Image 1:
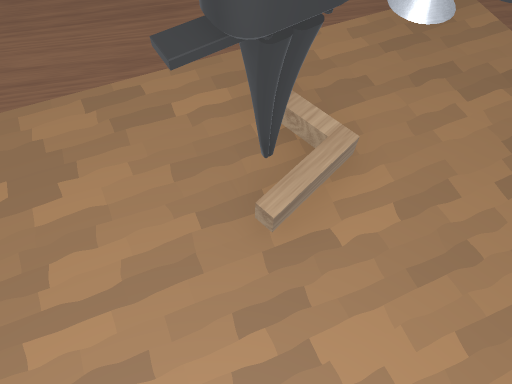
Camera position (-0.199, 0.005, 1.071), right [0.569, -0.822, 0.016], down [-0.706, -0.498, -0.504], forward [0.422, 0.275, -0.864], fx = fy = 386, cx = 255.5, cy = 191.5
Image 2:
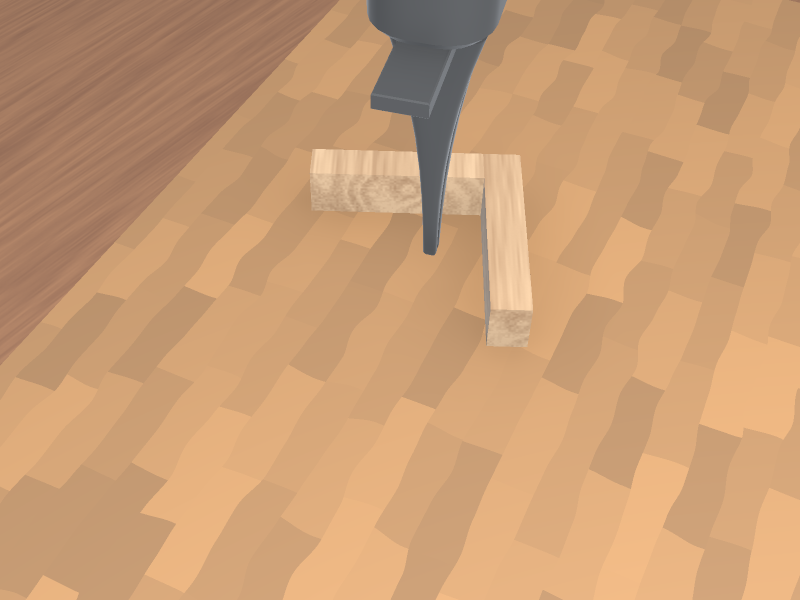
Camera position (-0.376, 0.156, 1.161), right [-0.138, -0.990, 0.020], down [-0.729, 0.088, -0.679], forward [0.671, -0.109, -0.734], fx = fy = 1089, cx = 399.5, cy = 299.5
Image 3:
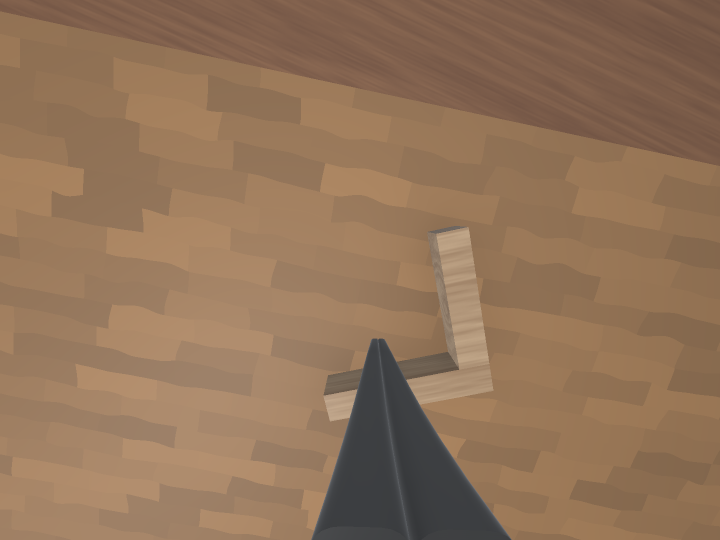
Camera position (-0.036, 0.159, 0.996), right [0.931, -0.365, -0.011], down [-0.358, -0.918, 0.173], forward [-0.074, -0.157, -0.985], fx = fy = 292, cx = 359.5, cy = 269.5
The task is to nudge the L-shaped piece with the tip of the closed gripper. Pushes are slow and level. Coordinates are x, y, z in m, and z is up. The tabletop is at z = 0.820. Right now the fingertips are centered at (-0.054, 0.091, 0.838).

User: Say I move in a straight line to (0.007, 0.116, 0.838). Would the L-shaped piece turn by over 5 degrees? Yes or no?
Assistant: Yes

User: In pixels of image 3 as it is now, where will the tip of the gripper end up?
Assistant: (466, 263)
